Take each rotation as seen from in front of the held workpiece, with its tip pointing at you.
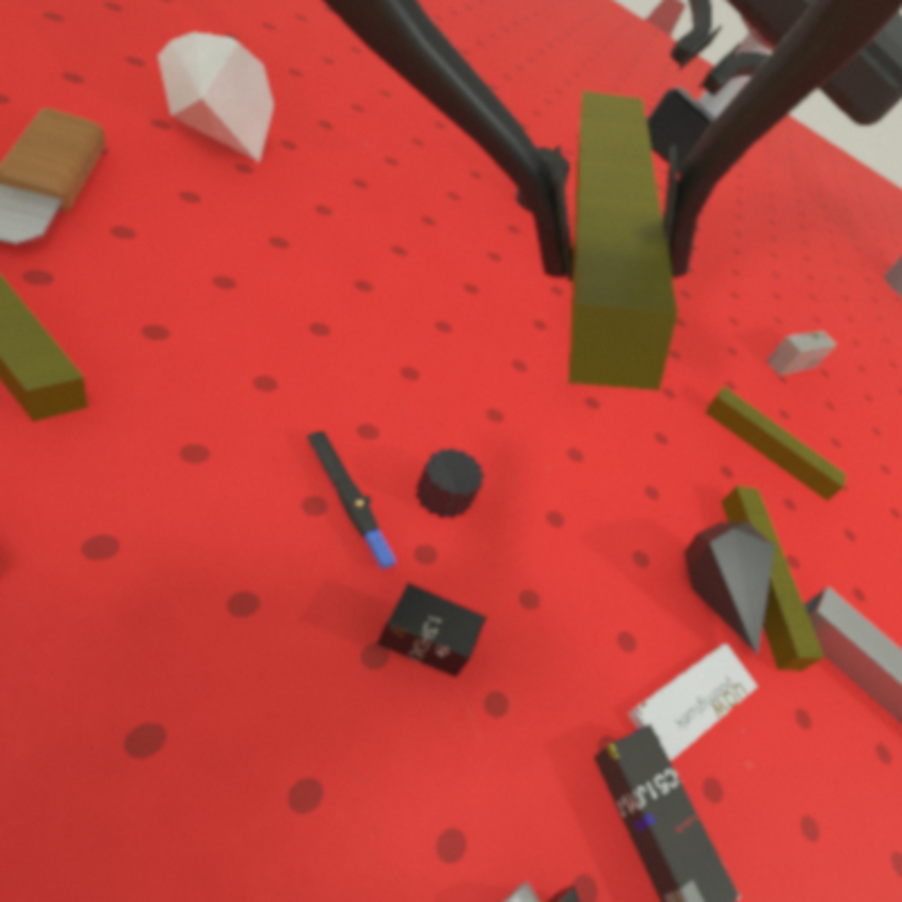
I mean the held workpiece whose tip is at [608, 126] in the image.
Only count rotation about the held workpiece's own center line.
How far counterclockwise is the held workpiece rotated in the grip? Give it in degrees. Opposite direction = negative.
7
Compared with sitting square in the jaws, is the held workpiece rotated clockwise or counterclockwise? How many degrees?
counterclockwise, 7°
